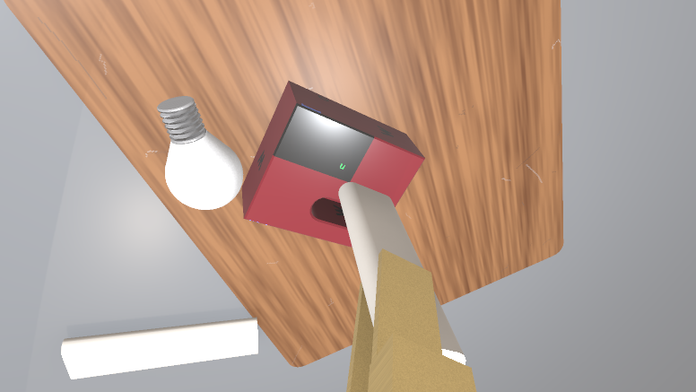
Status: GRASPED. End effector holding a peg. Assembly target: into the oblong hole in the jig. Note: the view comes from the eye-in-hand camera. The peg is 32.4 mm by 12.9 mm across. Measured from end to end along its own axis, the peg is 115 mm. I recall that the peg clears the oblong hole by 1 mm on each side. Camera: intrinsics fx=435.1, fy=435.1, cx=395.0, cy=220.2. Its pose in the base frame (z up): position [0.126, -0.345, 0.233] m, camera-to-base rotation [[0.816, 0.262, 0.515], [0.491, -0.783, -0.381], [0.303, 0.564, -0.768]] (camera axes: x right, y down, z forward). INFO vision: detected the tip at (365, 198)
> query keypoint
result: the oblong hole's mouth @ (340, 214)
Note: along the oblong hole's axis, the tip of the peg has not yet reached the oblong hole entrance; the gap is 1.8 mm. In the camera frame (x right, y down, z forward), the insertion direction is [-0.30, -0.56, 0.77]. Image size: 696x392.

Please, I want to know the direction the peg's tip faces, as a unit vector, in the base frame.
[0.10, -0.02, -0.99]
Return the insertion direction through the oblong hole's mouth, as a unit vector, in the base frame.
[0.00, 0.00, -1.00]
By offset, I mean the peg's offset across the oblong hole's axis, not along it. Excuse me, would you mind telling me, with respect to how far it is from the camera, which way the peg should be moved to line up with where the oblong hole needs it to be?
Farther from the camera
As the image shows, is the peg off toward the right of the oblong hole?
Yes
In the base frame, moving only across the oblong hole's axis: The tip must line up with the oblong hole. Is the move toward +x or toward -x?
-x
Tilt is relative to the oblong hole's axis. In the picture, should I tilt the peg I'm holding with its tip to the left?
Yes
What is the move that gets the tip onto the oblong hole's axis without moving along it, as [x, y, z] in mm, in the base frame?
[-7.7, -15.2, 0.0]
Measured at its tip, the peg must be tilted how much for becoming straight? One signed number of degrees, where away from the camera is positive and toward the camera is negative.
-5.1°
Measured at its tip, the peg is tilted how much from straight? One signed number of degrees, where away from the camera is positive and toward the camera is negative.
+5.1°
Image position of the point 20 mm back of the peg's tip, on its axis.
(372, 217)
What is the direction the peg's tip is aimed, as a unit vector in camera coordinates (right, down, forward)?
[-0.23, -0.52, 0.82]
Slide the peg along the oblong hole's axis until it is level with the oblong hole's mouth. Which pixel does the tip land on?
(365, 196)
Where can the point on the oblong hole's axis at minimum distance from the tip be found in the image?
(341, 216)
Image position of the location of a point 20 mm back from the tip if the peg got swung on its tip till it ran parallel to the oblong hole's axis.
(375, 218)
